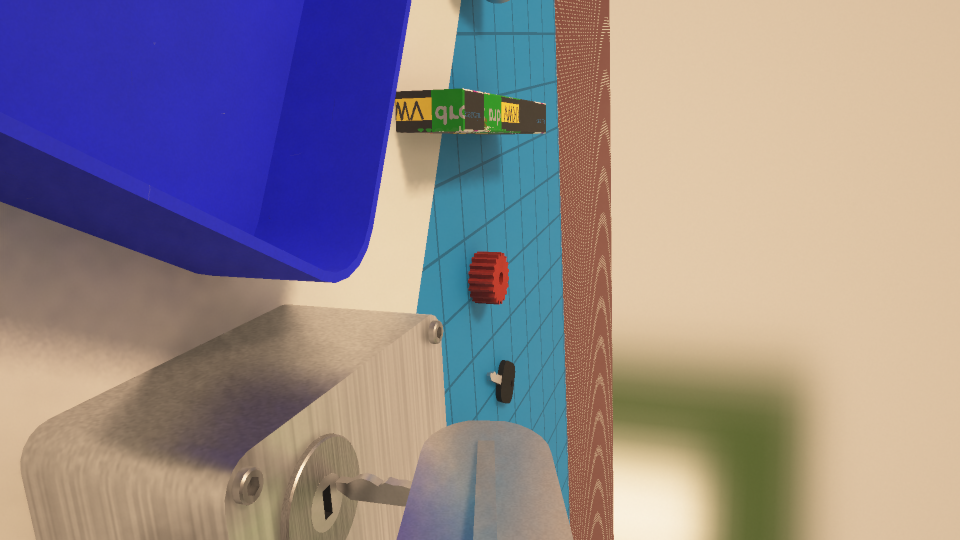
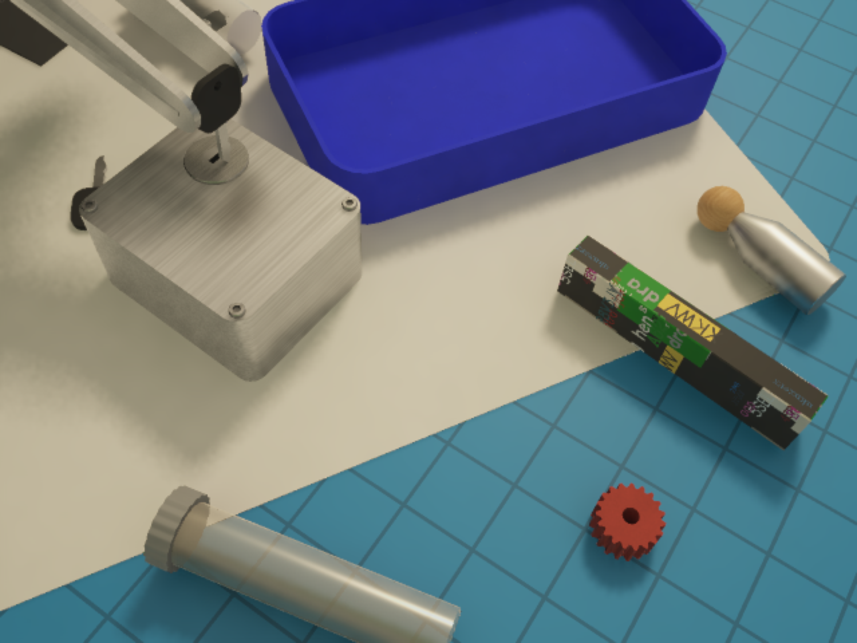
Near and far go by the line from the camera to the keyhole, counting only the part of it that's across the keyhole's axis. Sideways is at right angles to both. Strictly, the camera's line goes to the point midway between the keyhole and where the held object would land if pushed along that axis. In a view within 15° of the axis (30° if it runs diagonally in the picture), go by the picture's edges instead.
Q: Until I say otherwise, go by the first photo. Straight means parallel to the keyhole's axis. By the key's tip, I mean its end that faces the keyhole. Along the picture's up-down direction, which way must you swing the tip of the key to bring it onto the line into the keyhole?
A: Upward
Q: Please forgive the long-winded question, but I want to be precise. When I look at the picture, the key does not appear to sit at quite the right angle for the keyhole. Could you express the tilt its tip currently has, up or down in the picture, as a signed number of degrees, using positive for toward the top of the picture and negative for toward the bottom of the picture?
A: -2°
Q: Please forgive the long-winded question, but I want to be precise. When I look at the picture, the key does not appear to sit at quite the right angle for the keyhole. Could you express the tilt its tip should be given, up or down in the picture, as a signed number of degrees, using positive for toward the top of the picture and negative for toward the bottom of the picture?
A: +2°
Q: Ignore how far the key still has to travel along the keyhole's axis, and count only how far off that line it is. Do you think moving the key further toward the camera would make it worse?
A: No
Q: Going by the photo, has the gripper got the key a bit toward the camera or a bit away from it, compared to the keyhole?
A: A bit away from the camera, 2.7 mm.
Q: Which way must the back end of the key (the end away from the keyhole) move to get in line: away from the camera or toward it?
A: Away from the camera
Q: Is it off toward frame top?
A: Yes
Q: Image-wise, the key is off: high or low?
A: High
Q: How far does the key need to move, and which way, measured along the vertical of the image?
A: 4.3 mm toward the bottom
